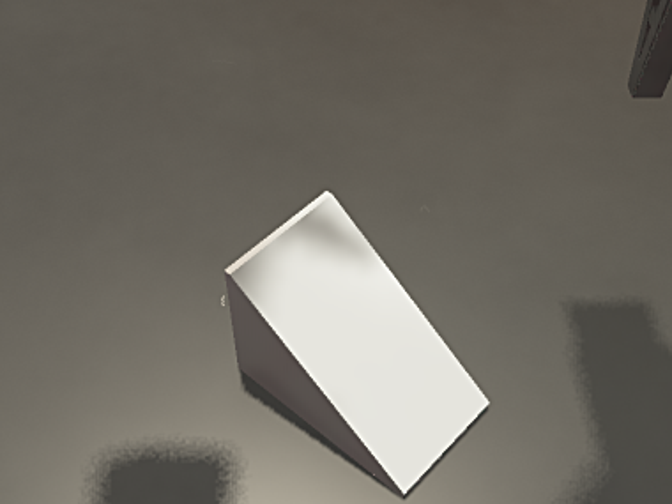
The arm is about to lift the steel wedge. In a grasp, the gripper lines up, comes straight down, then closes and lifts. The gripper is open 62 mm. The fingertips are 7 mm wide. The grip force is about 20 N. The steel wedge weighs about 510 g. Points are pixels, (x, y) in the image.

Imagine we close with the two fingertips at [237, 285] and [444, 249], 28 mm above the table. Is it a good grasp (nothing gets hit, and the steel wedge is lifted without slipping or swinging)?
No.
